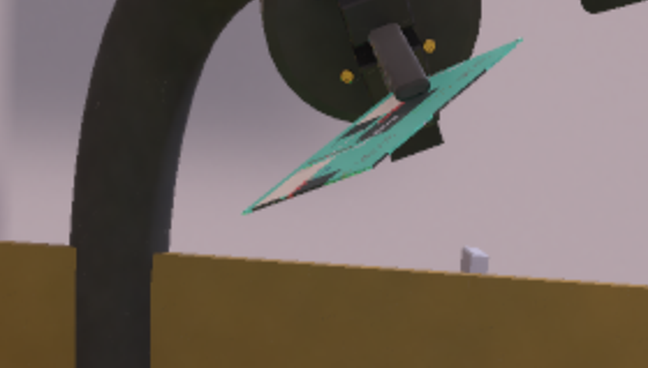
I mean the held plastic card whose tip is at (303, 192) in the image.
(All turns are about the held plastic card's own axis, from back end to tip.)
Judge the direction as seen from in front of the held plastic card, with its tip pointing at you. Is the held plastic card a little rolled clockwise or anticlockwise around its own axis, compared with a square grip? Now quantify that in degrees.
12° anticlockwise
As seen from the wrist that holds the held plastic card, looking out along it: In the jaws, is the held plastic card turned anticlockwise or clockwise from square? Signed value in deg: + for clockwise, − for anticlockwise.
12
